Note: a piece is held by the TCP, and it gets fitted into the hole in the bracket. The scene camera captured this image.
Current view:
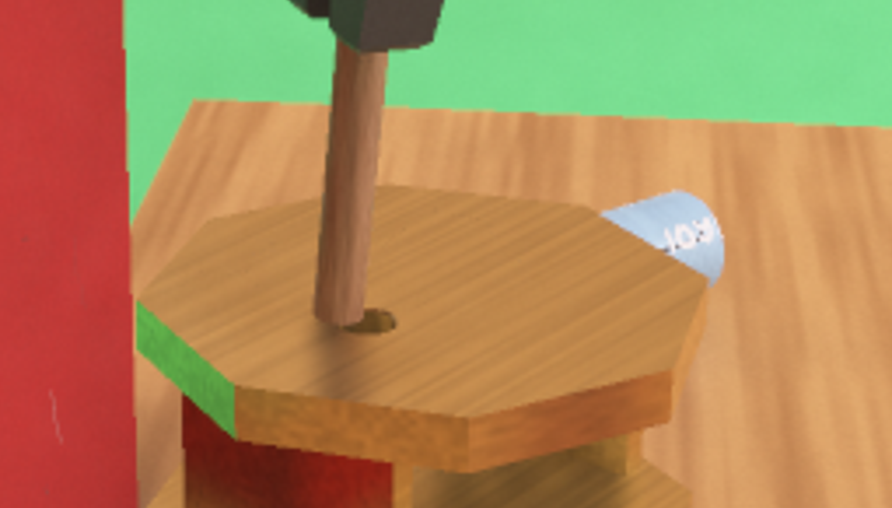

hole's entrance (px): x=366, y=321
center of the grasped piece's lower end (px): x=337, y=313
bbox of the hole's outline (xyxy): [337, 309, 396, 333]
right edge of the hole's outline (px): x=396, y=321
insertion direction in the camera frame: [0.02, 0.91, 0.41]
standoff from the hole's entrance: 0.4 mm
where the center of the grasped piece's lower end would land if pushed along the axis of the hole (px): x=337, y=317
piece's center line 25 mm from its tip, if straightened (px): x=340, y=82
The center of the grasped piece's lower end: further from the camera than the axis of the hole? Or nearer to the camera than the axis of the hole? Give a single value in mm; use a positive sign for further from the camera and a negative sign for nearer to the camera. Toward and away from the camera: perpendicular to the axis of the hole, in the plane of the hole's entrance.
1.0
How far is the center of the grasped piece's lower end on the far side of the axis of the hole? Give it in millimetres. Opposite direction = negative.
1.0
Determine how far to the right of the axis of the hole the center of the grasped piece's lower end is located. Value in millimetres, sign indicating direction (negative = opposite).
-3.0
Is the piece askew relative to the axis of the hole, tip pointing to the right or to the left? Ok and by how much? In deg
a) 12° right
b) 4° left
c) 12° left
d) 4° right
b
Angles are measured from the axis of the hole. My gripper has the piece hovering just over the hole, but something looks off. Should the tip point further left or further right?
Further right.
